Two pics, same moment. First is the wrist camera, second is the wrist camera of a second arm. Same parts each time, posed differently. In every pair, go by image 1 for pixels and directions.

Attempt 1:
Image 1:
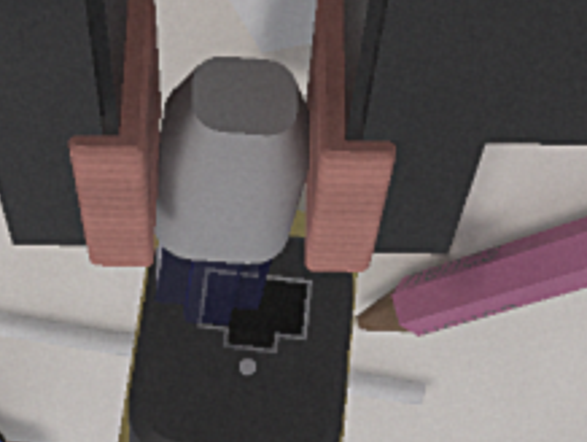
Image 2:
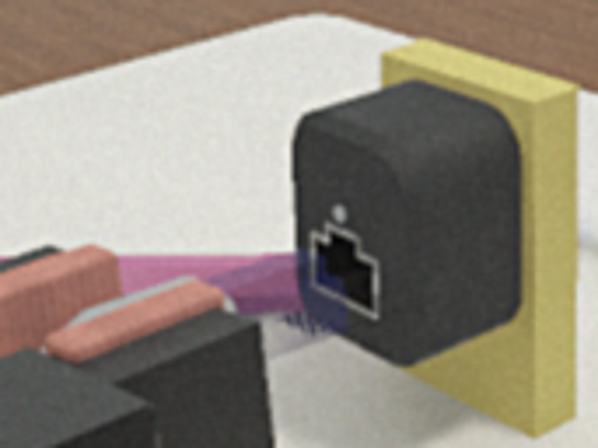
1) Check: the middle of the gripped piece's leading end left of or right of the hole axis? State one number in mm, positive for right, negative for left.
-5.9
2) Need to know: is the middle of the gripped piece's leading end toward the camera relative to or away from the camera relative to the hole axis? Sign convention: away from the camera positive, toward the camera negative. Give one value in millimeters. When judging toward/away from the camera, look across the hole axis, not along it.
-2.3
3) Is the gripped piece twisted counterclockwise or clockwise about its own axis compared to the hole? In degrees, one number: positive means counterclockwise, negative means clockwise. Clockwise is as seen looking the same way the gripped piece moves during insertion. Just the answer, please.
5.2
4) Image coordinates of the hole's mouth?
(255, 303)

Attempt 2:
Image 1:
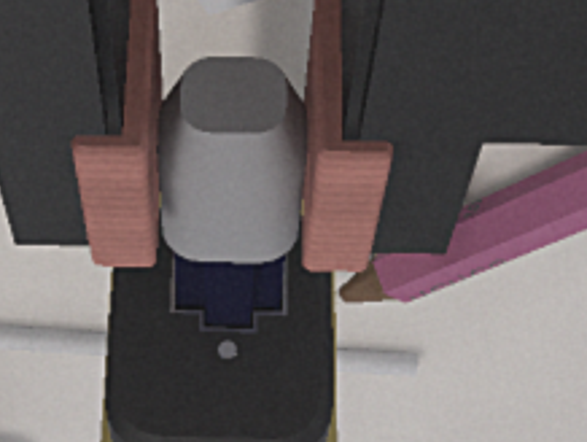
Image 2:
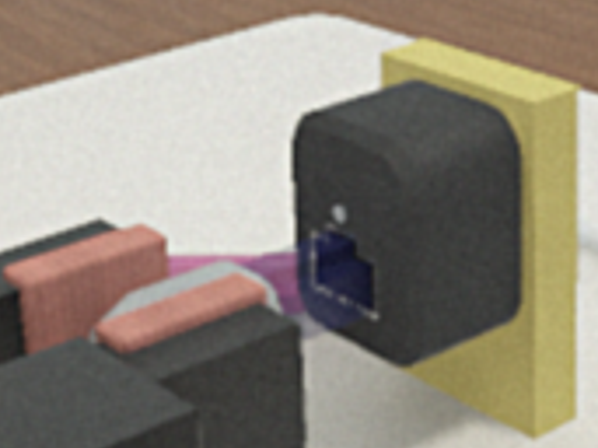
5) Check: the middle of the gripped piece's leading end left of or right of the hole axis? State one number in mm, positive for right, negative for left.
0.0
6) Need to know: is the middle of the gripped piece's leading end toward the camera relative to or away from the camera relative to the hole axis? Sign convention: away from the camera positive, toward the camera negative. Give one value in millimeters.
0.0
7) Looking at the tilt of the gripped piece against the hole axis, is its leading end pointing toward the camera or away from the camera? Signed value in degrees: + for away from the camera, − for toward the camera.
0.0
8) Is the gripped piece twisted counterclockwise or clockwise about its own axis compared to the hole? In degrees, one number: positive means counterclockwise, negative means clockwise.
0.0
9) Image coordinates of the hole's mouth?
(228, 282)

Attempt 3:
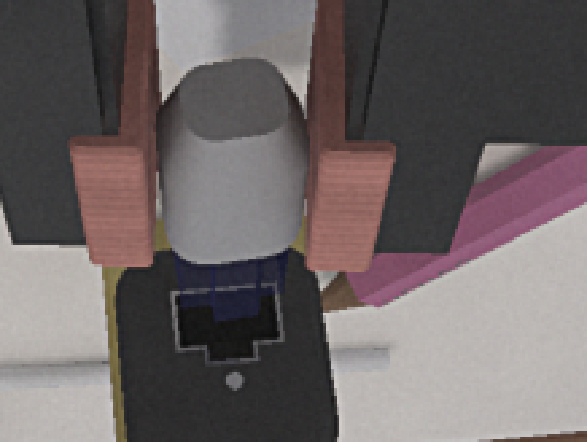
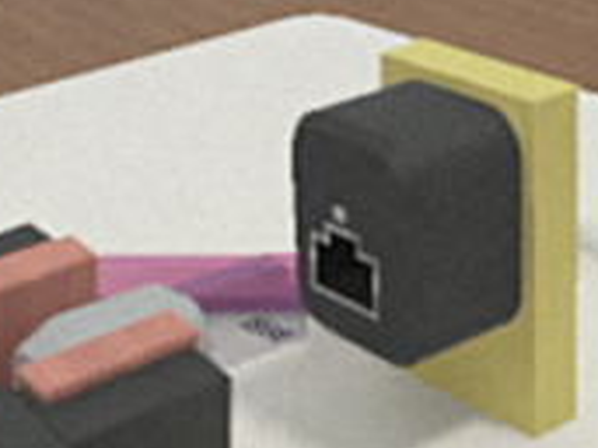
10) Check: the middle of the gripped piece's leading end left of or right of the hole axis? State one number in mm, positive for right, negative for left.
0.0
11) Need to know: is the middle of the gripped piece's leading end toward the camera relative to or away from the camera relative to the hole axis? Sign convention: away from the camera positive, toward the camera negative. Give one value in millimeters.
0.0
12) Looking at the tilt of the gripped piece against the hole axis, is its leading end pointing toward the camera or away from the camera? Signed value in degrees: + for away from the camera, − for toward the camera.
1.3
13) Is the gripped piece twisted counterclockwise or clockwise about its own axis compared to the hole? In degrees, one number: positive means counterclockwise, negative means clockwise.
3.9
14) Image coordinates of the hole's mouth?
(227, 316)

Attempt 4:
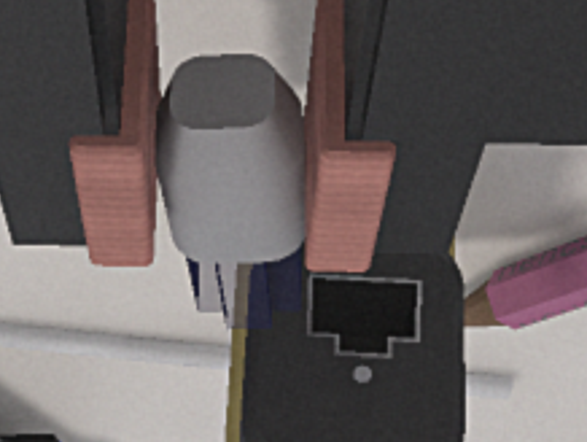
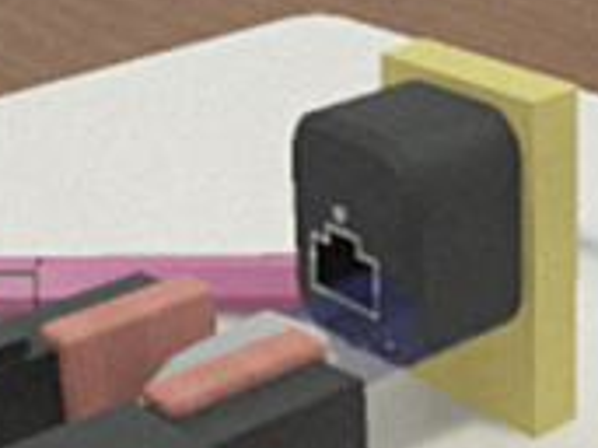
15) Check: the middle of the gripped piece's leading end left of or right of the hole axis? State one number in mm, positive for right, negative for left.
-13.3
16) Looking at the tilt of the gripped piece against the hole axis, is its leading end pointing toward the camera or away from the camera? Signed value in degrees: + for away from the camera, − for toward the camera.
-1.0
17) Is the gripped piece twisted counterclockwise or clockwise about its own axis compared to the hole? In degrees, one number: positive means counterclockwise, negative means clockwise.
2.4
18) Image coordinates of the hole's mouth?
(364, 308)

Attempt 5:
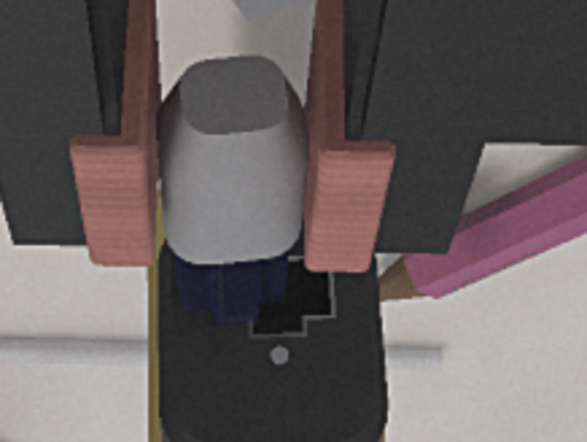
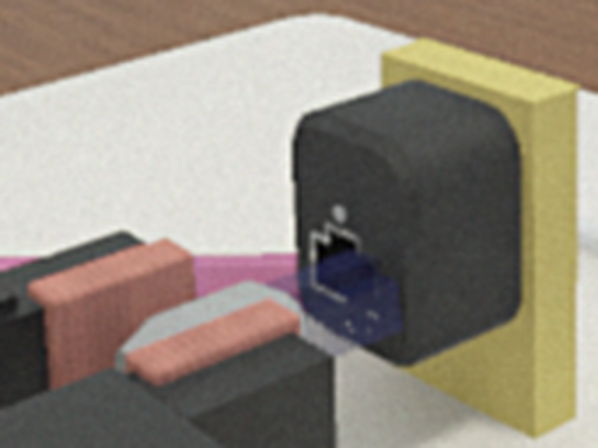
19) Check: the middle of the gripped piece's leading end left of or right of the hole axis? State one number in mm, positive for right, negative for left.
-5.4
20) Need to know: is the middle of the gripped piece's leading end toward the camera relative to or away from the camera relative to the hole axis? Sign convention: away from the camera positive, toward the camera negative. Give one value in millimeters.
0.3
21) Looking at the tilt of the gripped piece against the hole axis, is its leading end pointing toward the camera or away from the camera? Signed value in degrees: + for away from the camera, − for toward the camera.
0.0
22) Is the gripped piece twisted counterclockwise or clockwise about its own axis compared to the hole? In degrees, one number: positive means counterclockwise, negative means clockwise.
6.0
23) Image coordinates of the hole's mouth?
(276, 287)
